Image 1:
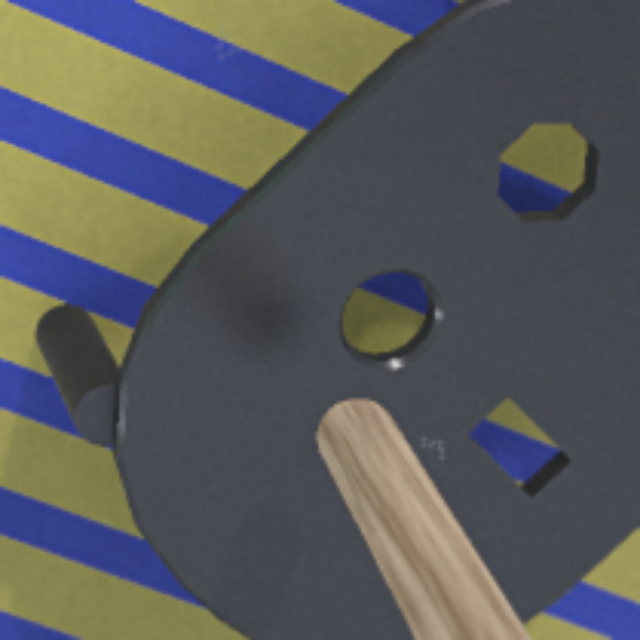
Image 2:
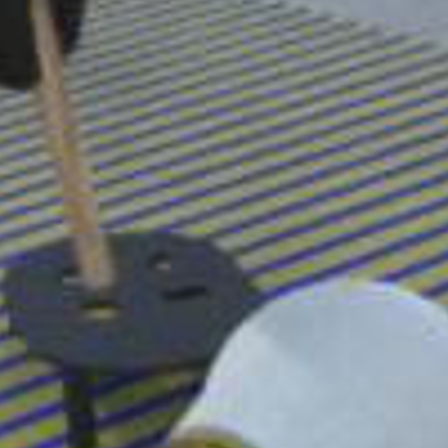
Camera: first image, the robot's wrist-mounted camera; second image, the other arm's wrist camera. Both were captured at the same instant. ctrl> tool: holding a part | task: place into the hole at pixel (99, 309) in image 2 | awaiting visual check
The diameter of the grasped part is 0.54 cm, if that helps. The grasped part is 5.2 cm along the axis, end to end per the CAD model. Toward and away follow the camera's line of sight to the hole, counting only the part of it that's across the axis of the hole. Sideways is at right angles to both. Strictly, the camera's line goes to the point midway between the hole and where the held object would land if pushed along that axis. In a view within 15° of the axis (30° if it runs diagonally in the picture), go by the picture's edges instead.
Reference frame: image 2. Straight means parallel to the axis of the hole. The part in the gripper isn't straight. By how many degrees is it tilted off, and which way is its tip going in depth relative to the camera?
5°, tip away from the camera
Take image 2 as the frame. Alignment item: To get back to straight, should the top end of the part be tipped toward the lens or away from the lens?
The top end should be tipped 5° away from the lens.
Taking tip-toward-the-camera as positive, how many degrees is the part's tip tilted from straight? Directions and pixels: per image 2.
-5 degrees
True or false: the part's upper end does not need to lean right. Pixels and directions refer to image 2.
false
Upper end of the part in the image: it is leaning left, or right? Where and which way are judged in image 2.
left
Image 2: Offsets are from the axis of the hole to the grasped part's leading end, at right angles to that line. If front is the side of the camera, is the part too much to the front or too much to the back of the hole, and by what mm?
Too much to the front, 7.2 mm.
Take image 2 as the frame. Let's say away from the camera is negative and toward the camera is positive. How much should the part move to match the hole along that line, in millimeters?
-7.2 mm
